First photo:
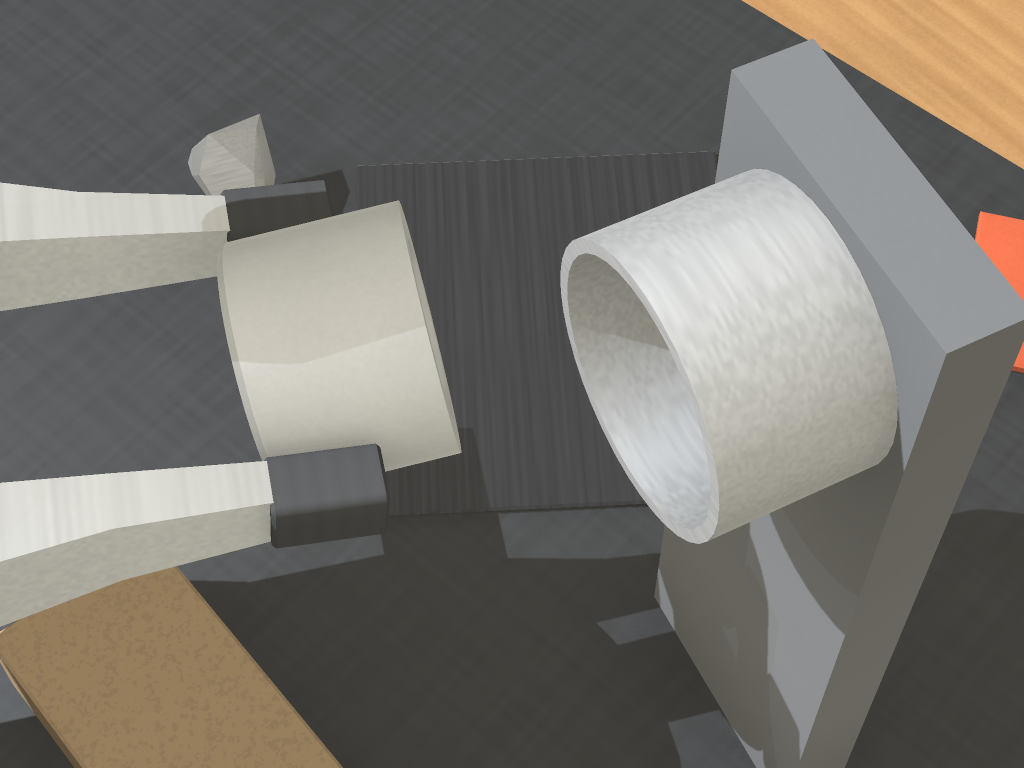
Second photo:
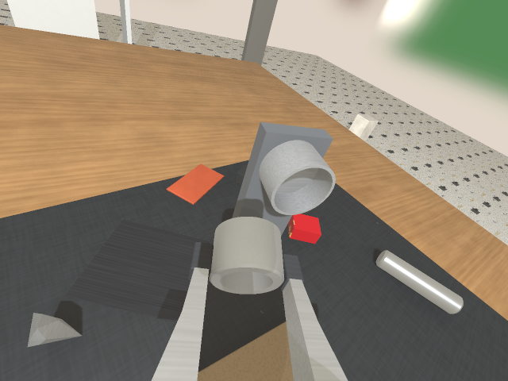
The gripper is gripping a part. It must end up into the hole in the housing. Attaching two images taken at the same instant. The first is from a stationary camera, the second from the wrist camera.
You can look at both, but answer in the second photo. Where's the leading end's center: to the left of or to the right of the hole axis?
Left
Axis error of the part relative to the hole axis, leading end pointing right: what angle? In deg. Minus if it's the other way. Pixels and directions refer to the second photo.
16
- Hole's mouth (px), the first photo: (635, 392)
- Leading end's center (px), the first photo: (430, 326)
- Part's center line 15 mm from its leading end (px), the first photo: (323, 353)
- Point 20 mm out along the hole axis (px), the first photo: (485, 456)
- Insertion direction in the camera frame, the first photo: [0.90, -0.37, 0.24]
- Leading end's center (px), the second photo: (247, 235)
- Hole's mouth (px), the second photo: (303, 192)
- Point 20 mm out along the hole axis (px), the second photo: (319, 219)
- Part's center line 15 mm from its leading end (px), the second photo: (247, 262)
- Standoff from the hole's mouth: 12.8 mm
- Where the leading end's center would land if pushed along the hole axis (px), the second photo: (242, 217)
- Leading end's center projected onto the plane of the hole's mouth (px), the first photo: (514, 292)
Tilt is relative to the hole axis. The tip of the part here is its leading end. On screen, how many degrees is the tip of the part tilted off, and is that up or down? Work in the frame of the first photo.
9°, down
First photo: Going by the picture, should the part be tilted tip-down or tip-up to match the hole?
tip-up
